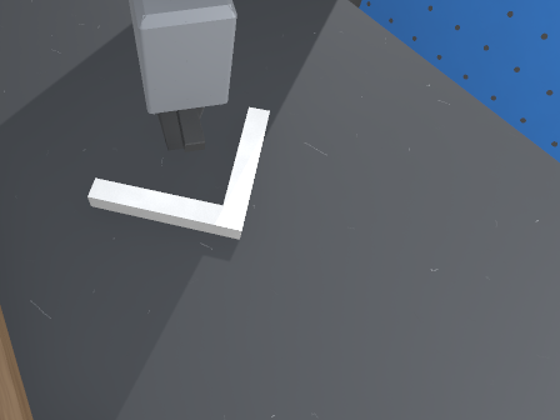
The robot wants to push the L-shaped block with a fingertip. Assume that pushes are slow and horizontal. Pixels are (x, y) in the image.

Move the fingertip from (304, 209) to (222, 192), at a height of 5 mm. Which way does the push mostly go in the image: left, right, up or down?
left

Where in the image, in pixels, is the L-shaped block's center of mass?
(204, 186)

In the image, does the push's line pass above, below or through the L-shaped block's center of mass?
Through it

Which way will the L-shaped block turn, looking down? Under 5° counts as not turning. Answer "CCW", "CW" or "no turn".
no turn
